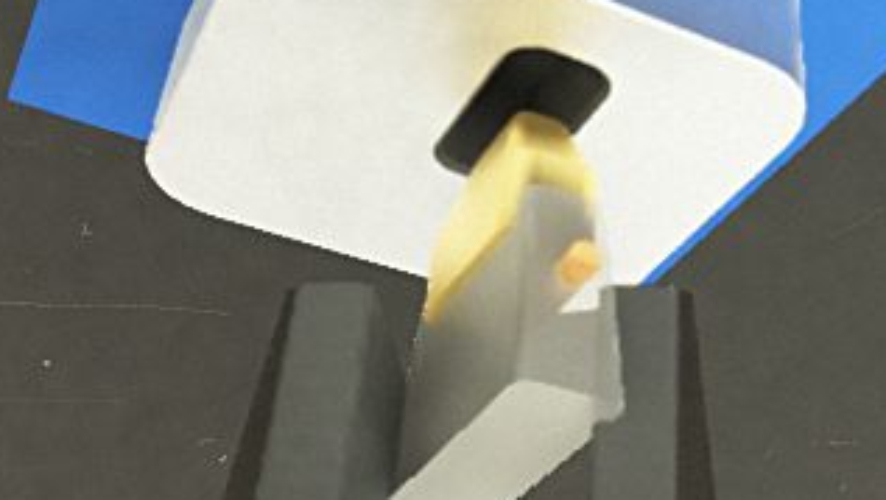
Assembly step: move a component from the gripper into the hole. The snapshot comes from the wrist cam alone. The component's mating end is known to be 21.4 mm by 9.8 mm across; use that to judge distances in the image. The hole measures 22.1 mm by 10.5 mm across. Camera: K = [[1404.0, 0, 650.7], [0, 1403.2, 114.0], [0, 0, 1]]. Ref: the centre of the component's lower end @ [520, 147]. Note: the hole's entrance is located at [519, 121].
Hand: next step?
It's lined up and straight, so push it straight in.
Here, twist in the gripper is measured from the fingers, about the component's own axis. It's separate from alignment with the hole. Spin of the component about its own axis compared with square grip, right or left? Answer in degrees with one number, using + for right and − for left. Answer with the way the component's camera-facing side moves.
30
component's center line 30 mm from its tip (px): [494, 423]
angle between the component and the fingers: 0°
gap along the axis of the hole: 3.2 mm
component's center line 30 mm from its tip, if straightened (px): [494, 423]
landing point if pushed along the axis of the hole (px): [522, 122]
